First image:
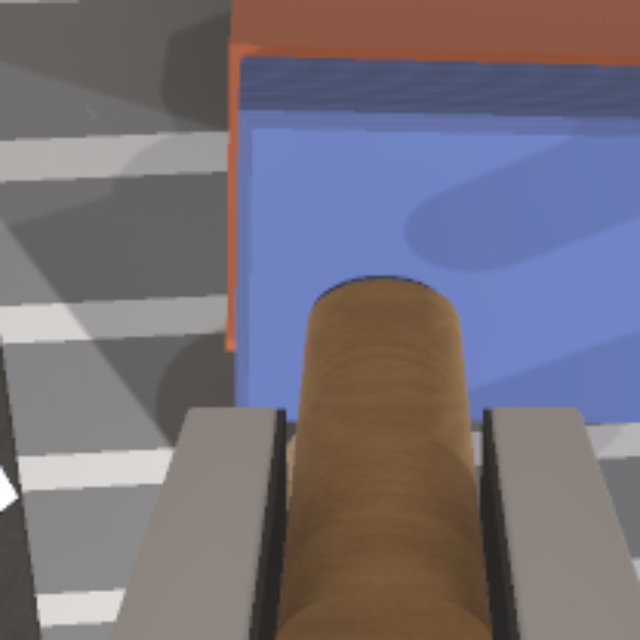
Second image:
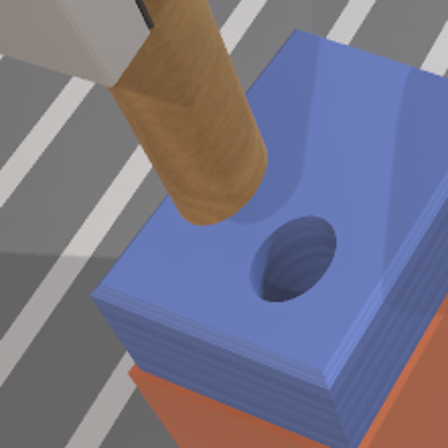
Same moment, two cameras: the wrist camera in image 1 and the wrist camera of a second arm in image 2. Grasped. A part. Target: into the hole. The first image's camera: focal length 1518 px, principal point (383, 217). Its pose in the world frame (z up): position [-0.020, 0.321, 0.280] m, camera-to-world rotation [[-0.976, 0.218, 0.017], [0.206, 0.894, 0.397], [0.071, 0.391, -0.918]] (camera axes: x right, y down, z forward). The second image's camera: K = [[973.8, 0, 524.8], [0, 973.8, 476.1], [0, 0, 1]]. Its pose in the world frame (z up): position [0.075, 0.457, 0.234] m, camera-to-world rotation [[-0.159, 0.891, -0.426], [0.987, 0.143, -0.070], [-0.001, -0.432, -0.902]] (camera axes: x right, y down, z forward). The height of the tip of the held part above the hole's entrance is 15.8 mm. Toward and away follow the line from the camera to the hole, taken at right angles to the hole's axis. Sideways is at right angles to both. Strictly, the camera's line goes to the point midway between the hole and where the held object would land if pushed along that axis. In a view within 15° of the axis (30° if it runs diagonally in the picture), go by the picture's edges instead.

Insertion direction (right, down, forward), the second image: [0.00, 0.43, 0.90]

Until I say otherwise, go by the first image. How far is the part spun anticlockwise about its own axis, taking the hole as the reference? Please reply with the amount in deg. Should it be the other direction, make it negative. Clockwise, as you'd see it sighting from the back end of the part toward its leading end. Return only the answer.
3

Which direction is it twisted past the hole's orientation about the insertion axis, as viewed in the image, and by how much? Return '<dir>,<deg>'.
counterclockwise,3
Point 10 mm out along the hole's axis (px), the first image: (386, 356)
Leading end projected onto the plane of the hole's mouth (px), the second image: (250, 248)
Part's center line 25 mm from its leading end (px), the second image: (154, 36)
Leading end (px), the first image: (383, 325)

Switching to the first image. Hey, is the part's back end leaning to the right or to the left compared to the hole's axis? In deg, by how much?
Left, 4 deg

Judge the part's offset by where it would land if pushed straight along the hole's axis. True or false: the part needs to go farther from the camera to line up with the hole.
True

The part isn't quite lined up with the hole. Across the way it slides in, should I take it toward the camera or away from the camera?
away
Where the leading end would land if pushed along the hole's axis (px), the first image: (374, 266)
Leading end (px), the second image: (222, 176)

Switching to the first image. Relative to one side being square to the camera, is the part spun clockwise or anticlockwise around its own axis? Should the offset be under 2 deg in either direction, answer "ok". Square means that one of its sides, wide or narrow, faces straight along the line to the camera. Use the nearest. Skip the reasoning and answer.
ok
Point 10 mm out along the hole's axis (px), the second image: (278, 214)
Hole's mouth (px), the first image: (380, 317)
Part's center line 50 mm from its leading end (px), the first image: (384, 603)
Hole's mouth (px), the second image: (293, 258)

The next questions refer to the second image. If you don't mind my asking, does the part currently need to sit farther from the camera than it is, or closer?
closer

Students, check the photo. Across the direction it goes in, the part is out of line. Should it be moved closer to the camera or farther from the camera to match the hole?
Closer
